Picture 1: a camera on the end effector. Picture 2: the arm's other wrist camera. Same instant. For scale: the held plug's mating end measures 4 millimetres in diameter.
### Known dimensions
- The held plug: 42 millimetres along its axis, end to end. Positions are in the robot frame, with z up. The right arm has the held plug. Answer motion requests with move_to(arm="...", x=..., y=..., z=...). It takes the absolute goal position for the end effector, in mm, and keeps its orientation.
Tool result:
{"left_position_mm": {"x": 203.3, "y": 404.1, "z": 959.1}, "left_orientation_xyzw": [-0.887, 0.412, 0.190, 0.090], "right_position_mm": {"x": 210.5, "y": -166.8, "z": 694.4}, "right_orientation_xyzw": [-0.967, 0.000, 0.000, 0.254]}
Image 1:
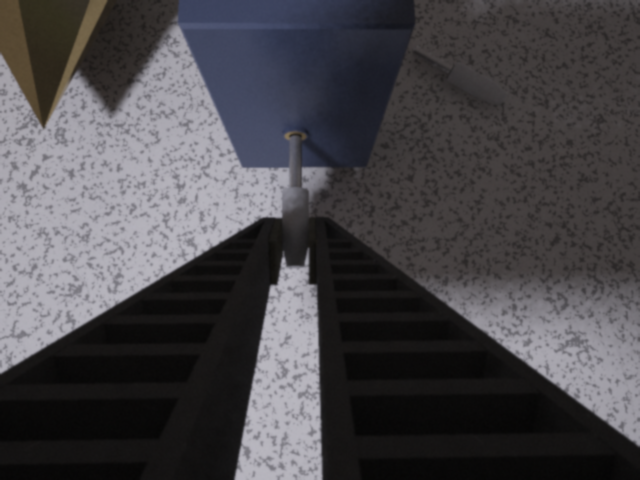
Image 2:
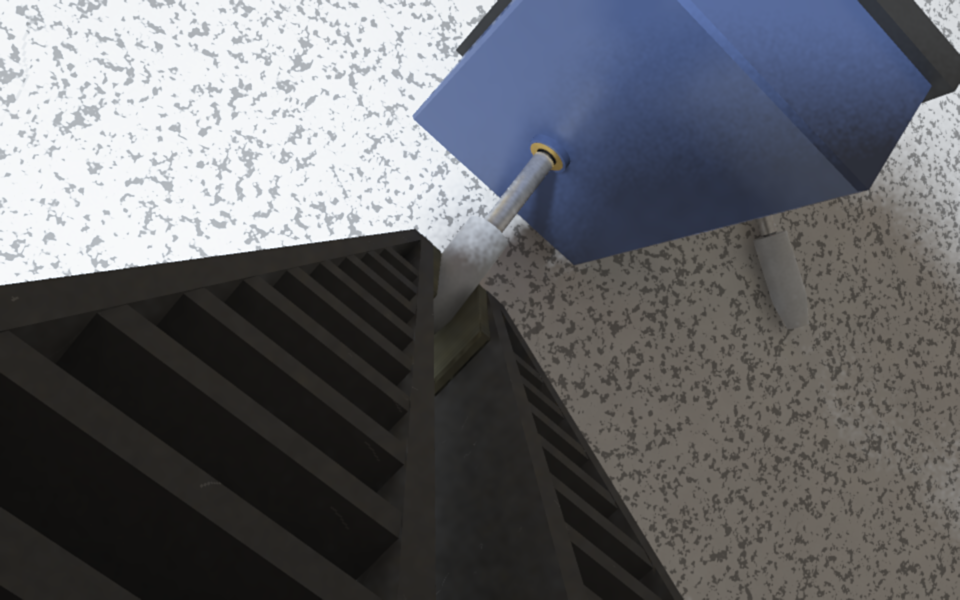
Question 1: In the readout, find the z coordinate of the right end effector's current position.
694.4 mm
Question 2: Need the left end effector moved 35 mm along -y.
move_to(arm="left", x=203.3, y=369.1, z=959.1)
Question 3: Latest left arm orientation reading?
[-0.887, 0.412, 0.190, 0.090]
